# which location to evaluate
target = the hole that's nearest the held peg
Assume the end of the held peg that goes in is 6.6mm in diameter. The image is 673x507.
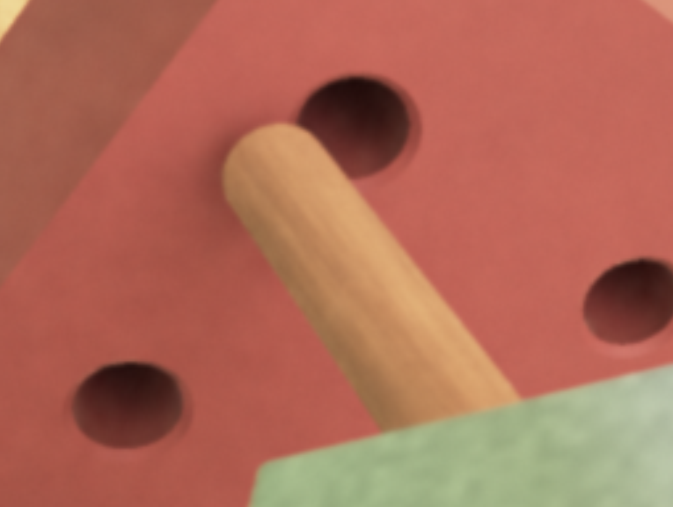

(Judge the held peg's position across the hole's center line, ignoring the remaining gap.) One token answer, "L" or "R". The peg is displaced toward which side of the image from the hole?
L
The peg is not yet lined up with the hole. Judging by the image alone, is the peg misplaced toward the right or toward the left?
Toward the left
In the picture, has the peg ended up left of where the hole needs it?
Yes
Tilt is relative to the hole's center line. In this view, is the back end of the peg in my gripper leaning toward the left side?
No
